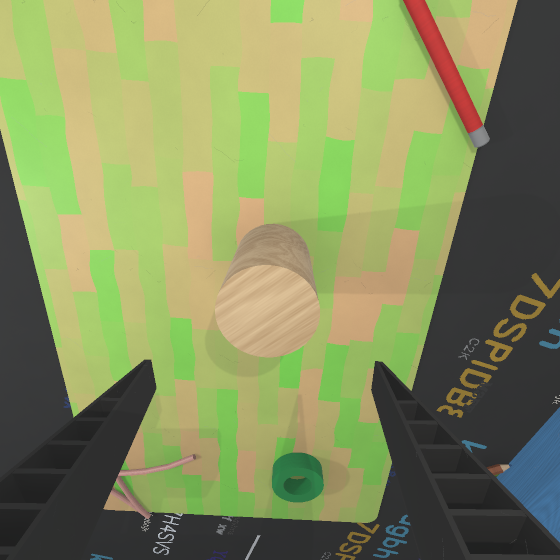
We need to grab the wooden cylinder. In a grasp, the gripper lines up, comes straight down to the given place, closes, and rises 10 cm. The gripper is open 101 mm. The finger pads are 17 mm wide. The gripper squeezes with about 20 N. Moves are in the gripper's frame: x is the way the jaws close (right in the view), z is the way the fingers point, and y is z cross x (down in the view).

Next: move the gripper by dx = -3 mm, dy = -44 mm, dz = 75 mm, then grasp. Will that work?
No

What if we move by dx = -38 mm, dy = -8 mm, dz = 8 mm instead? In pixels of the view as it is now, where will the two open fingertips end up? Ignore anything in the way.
[78, 348] and [289, 349]

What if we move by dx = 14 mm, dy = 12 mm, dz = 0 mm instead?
[186, 394] and [399, 396]

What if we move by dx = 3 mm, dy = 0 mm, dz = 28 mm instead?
[177, 340] and [365, 341]
